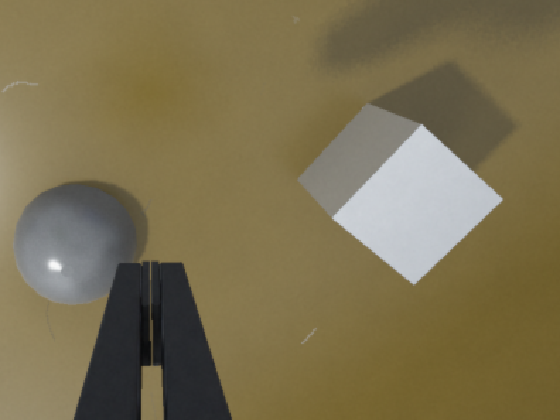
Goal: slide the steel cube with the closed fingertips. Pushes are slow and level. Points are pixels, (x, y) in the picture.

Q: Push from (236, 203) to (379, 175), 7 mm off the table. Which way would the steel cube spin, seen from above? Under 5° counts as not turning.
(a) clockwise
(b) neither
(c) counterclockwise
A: a
